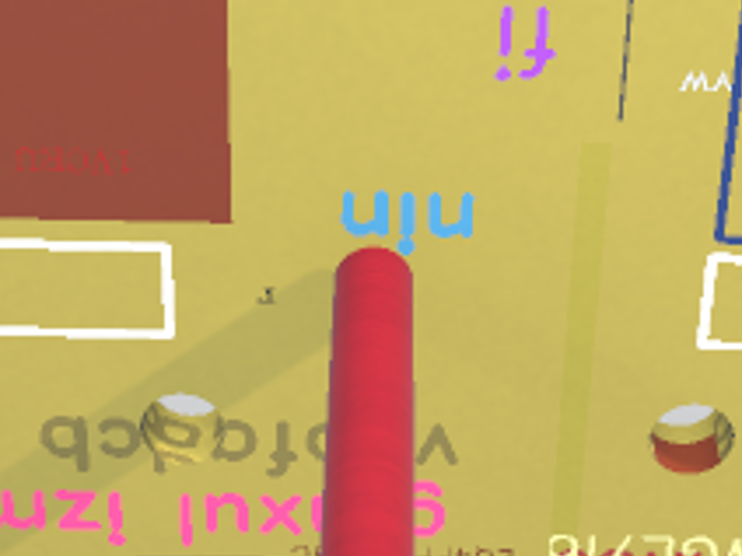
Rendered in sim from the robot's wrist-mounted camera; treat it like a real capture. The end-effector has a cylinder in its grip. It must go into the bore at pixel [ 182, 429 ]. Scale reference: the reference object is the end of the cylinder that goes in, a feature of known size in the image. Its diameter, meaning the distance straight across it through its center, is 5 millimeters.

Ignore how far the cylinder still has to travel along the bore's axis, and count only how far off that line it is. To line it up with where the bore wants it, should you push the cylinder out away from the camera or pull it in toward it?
Push out

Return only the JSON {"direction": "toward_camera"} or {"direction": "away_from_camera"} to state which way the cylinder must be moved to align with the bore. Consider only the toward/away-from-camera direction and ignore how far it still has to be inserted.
{"direction": "away_from_camera"}

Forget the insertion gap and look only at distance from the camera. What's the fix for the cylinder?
Move it away from the camera.

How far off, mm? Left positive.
-11 mm
